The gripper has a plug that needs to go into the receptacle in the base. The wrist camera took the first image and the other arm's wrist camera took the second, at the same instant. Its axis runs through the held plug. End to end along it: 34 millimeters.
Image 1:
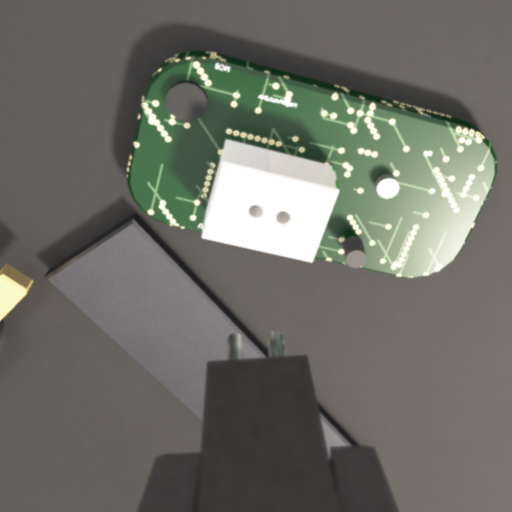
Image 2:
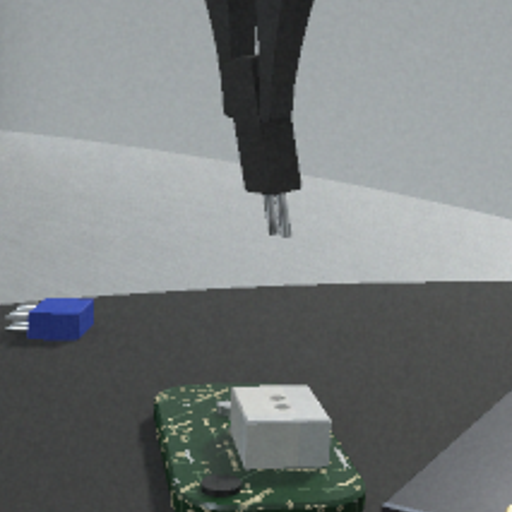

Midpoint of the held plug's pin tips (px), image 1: (255,338)
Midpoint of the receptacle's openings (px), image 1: (269,215)
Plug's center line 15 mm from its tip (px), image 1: (260,419)
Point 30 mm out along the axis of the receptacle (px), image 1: (270,335)
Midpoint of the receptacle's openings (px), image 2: (279,402)
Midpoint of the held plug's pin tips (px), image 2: (280,235)
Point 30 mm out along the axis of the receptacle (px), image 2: (287,251)
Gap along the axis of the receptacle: 33.4 mm
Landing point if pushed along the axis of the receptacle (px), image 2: (271,406)
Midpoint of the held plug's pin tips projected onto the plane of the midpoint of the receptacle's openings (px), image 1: (258,202)

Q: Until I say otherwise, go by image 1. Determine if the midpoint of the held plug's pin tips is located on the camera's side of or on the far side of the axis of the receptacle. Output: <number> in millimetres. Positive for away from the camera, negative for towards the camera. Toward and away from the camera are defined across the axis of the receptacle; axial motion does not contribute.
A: -2.6

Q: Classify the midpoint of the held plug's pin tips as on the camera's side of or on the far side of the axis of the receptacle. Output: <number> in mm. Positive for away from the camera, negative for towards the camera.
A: -2.6

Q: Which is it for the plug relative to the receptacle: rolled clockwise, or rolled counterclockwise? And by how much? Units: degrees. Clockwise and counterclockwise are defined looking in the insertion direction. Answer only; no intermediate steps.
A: 16° counterclockwise

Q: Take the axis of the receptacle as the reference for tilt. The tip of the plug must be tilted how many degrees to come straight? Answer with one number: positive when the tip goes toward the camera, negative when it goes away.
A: +12°

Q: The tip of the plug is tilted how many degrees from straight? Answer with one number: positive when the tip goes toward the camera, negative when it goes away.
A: -12°
